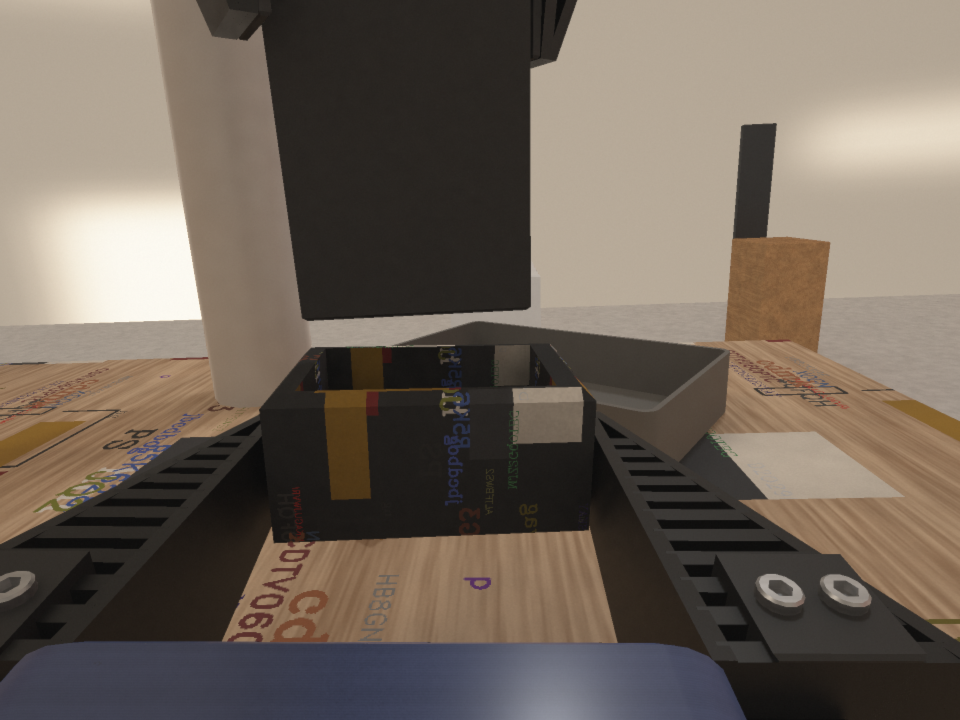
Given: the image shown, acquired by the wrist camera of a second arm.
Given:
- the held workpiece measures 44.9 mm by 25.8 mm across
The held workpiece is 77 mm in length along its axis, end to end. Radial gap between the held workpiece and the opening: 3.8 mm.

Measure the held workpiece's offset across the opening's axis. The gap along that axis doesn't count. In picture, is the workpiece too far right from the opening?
No
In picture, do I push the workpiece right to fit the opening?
Yes
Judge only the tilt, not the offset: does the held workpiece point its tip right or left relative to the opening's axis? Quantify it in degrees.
2 degrees right
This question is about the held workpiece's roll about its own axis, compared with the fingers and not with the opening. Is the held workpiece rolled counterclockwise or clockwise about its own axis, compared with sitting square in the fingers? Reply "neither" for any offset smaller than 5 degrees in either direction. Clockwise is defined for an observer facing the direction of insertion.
clockwise
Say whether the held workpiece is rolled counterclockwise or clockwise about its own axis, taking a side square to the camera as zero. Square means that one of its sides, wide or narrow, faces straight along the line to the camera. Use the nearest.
clockwise
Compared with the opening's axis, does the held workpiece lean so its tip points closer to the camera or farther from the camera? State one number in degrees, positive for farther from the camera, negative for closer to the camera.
3
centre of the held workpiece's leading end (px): (419,301)
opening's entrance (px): (428,364)
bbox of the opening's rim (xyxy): [294, 344, 556, 391]
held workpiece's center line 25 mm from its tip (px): (411,181)
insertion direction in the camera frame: [0.00, 0.96, 0.27]
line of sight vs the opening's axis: 74 degrees
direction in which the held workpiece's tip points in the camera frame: [0.03, 0.94, 0.33]
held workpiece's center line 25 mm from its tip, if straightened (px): (416,181)
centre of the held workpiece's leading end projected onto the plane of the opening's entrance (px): (420,367)
